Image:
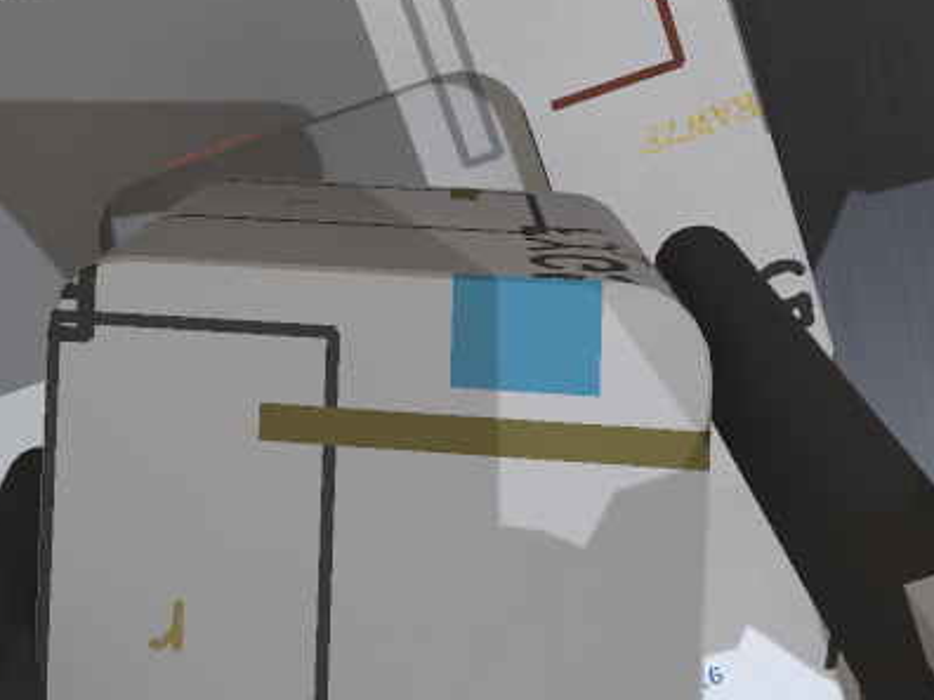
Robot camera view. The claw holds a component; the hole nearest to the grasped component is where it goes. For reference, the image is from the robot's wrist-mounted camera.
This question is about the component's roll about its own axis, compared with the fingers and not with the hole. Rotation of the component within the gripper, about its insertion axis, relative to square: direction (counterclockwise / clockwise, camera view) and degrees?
clockwise, 21°
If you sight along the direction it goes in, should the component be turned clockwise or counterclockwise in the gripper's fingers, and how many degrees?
Counterclockwise, 21 degrees
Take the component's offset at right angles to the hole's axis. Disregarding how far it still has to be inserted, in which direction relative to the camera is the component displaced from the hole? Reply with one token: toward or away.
away
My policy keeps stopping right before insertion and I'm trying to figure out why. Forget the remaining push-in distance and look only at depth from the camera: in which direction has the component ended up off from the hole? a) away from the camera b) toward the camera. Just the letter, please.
a
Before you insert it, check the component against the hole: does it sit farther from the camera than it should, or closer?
Farther
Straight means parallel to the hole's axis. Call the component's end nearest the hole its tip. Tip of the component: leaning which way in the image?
Right
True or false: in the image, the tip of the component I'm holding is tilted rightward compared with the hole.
True
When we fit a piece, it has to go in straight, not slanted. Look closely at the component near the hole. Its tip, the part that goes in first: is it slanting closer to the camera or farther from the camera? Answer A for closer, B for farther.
B
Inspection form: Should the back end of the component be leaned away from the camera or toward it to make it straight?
The back end should be leaned 15° away from the camera.
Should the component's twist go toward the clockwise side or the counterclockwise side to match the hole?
counterclockwise
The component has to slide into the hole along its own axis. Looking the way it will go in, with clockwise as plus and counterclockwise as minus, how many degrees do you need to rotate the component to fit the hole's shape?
-21°
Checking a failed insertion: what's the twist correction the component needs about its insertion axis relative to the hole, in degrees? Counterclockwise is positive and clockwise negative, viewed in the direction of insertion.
21°
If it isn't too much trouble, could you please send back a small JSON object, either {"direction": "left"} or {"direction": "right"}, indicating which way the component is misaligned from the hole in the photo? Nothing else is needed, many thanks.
{"direction": "right"}
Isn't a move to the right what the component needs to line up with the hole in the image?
No
